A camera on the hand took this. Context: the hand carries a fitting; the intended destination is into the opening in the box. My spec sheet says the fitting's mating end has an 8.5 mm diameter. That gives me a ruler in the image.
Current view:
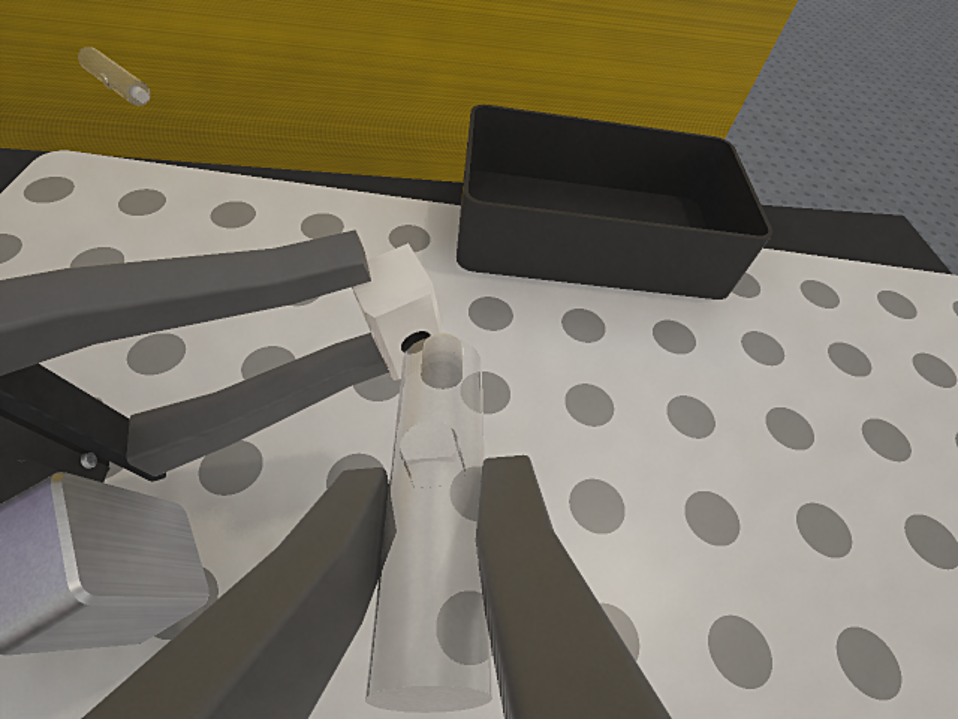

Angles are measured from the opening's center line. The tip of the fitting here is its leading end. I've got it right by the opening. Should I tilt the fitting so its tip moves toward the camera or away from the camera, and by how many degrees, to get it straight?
Tip toward the camera, 15°

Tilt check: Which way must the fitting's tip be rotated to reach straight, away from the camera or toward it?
The tip must be rotated 15° toward the camera.

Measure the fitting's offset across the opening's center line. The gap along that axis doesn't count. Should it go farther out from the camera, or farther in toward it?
Farther out from the camera, 31.8 mm.

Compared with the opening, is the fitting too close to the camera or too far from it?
Too close

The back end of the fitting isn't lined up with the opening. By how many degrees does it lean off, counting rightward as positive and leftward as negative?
-23°

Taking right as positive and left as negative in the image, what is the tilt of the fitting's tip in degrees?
23°
